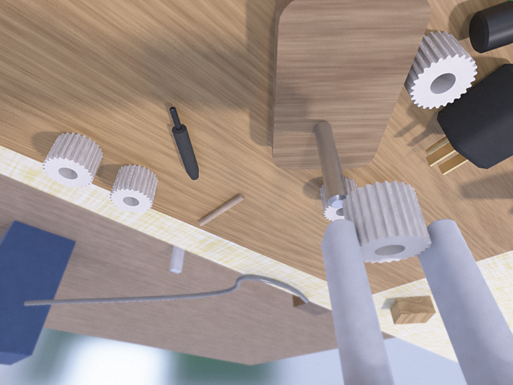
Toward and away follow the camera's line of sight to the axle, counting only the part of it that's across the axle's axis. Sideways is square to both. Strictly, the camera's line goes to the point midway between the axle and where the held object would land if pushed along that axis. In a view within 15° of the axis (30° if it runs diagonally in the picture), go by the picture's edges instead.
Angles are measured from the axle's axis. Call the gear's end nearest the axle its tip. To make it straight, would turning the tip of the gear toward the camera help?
No
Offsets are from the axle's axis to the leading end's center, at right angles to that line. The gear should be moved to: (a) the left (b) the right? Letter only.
a
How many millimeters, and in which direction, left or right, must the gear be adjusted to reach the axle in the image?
14.4 mm, left
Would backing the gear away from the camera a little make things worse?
No
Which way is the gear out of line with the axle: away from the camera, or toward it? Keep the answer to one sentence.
It is out of line toward the camera.
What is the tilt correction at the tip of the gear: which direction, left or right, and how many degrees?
Left, 3°
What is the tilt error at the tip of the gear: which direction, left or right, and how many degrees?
Right, 3°
